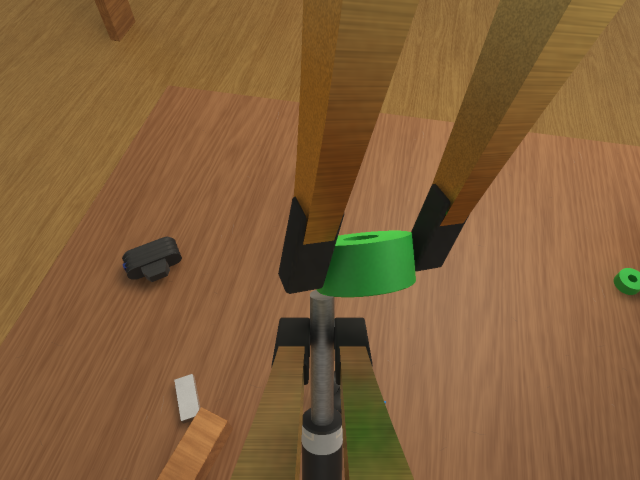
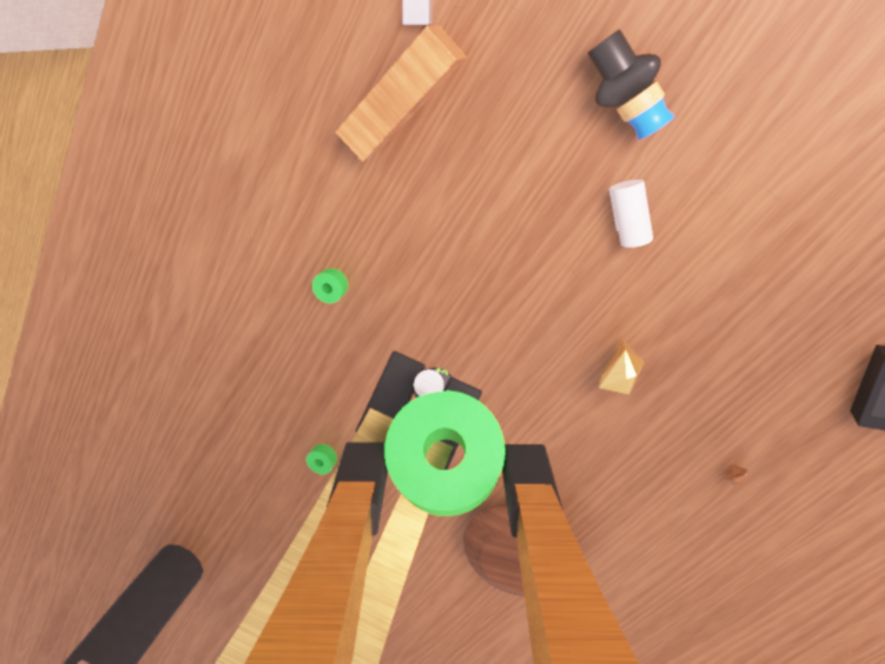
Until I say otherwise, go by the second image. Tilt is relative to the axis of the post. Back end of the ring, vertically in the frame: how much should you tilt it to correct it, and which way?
15°, down
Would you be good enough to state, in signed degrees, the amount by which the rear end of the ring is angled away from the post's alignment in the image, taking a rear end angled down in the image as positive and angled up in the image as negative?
-15°
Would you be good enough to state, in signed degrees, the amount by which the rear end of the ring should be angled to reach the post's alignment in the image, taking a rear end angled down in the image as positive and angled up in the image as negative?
+15°
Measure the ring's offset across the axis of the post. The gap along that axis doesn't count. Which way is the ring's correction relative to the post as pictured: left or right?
Left
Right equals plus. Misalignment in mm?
4 mm
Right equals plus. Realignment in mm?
-4 mm
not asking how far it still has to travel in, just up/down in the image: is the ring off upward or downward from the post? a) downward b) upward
a
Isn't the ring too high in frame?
No
